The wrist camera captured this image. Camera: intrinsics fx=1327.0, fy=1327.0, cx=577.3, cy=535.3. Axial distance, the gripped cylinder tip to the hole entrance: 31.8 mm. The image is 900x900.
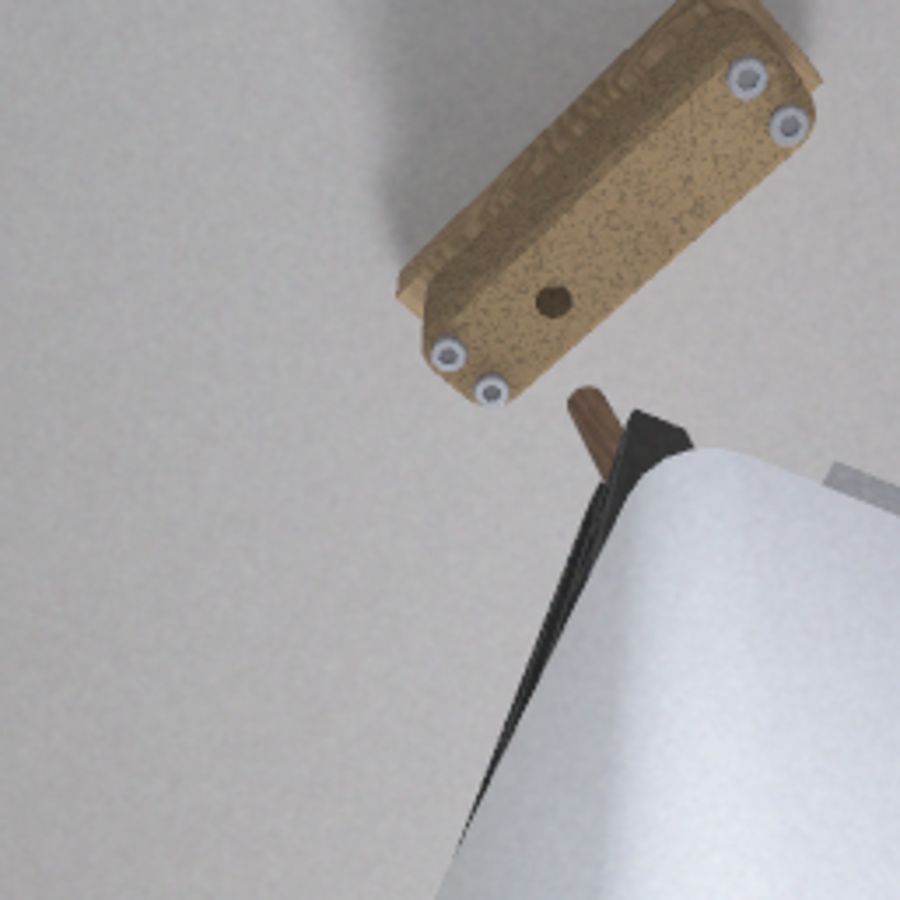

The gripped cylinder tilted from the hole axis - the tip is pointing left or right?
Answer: left
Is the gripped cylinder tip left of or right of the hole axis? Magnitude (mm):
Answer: right, 3.5 mm
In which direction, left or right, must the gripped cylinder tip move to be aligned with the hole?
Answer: left
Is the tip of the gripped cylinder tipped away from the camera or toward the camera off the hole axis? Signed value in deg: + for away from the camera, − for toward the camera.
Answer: 4
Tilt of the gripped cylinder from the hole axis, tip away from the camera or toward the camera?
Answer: away
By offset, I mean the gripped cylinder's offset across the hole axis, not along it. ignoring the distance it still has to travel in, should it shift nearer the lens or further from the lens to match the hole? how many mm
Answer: nearer the lens, 2.5 mm
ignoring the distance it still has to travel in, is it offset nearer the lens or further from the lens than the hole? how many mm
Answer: further from the lens, 2.5 mm
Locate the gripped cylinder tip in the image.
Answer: (586, 404)
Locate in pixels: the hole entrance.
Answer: (553, 301)
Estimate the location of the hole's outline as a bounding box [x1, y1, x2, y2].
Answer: [535, 284, 572, 318]
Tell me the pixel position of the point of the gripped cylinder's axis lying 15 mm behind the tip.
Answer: (609, 447)
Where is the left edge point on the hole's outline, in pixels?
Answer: (535, 303)
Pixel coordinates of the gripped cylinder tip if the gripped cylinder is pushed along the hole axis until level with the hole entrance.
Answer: (575, 312)
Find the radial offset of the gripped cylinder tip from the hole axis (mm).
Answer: 4.3 mm
